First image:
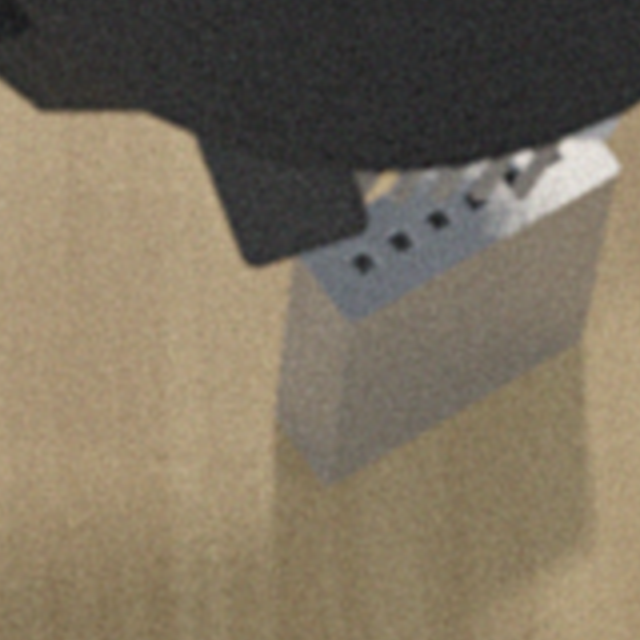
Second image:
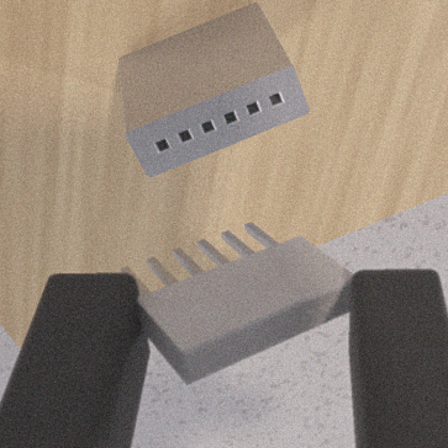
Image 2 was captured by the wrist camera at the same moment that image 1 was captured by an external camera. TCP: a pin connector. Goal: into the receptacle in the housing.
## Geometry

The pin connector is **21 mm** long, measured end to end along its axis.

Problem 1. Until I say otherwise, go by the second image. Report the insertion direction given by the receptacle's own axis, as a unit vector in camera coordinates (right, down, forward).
[-0.24, -0.56, 0.79]
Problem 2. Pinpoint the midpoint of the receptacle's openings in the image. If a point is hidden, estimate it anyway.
[219, 122]
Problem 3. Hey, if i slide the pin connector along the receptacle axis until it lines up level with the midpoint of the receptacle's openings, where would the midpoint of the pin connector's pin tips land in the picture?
[175, 175]
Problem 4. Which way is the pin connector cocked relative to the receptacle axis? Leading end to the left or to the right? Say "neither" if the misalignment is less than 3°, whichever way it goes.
left
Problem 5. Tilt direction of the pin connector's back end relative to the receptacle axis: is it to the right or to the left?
right
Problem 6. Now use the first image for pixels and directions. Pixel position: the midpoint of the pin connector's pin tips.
[417, 196]
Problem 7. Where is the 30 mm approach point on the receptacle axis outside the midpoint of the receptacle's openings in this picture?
[488, 12]
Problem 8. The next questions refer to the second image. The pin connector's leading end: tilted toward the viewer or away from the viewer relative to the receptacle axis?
away
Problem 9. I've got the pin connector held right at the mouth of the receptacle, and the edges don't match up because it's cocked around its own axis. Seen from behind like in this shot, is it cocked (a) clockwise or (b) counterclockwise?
a
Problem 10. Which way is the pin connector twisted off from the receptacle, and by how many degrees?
Clockwise, 17°
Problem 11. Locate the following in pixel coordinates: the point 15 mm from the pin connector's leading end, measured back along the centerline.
[247, 302]
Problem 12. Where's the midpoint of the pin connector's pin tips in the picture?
[188, 247]
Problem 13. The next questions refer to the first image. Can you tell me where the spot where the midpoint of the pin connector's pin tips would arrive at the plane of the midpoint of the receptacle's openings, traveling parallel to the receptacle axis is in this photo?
[398, 314]
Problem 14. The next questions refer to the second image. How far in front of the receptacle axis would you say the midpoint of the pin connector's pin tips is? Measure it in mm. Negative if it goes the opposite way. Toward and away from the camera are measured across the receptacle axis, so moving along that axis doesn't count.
-6.8
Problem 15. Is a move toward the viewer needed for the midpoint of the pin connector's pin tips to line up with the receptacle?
yes
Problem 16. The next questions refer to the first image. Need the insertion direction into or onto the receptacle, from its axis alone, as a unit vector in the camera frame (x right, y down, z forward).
[-0.01, 0.58, 0.81]
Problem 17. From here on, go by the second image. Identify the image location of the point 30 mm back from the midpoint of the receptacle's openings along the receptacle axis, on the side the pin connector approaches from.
[255, 240]
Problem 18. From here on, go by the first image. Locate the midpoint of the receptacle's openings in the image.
[456, 207]
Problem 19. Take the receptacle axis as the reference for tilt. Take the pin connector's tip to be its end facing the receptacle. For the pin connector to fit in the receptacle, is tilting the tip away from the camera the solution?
Yes
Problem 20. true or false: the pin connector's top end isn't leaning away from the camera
false
